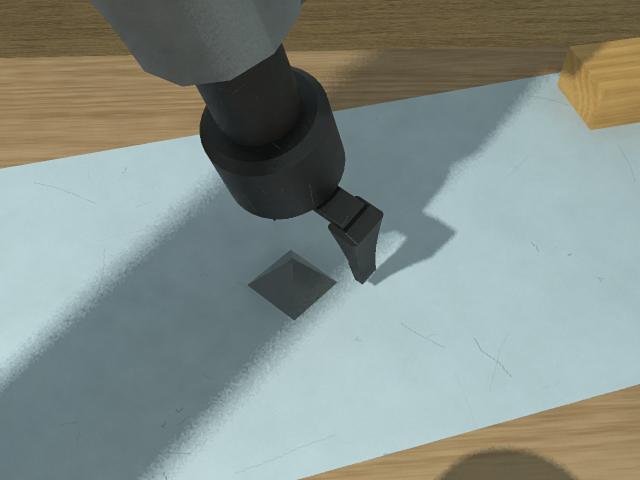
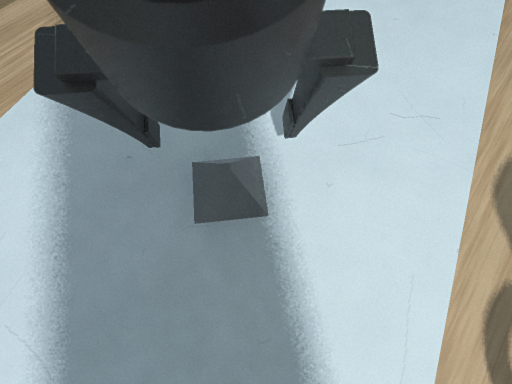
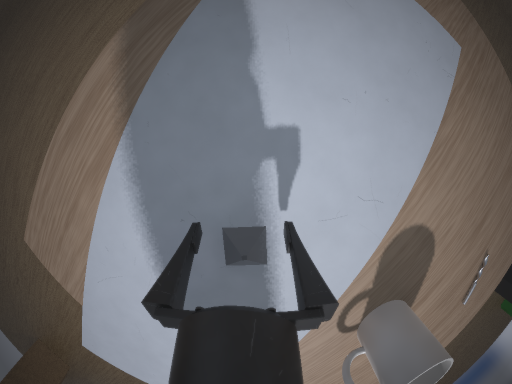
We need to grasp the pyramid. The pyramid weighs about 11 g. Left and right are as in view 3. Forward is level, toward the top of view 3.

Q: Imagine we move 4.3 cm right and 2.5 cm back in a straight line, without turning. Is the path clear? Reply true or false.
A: false
